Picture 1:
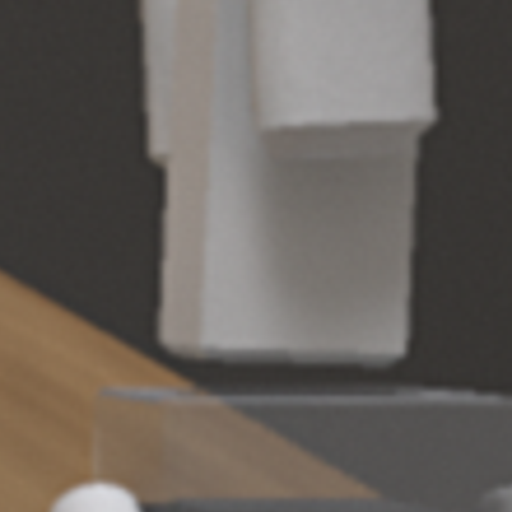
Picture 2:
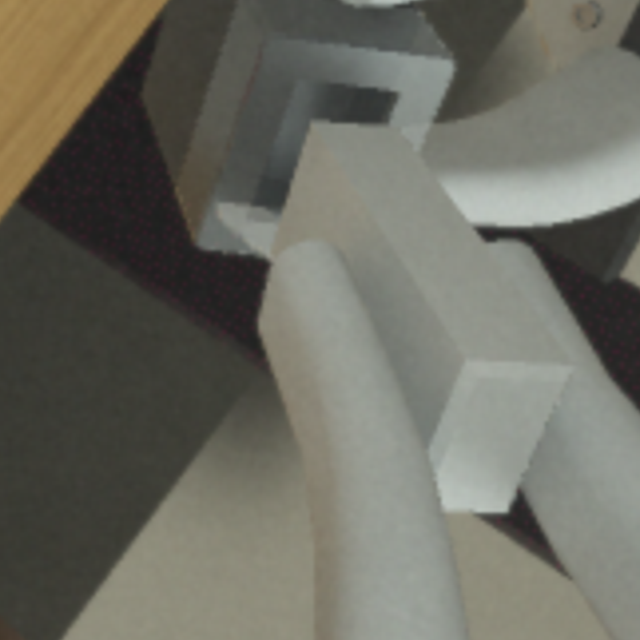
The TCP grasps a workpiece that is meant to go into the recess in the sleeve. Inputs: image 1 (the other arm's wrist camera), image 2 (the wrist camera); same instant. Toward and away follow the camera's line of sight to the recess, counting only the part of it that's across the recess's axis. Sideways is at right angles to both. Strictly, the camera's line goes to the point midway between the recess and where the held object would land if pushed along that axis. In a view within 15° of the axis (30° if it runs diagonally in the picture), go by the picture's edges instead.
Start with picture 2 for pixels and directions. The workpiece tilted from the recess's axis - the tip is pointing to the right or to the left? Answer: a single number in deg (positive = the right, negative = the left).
-3
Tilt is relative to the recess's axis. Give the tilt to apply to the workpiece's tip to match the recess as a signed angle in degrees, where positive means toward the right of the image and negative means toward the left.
+3°
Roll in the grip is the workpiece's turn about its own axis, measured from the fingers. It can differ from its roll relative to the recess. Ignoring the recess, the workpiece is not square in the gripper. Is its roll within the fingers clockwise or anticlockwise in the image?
Clockwise
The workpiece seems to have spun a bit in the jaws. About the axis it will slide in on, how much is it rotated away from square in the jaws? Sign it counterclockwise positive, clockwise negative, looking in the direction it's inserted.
-6°
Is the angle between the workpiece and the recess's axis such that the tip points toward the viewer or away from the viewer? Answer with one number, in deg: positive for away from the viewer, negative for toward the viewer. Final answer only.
0
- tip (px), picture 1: x=278, y=359
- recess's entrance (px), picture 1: x=295, y=393
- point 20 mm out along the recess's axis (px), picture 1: x=295, y=143
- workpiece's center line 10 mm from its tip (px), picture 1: x=284, y=233
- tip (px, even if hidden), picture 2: x=329, y=185
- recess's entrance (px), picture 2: x=321, y=157
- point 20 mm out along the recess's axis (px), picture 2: x=384, y=278
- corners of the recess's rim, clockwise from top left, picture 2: x=297, y=78, x=401, y=91, x=343, y=232, x=245, y=220
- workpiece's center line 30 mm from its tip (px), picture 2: x=450, y=379
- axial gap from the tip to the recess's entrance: 2.7 mm
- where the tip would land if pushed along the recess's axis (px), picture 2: x=322, y=171
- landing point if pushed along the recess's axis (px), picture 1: x=278, y=393
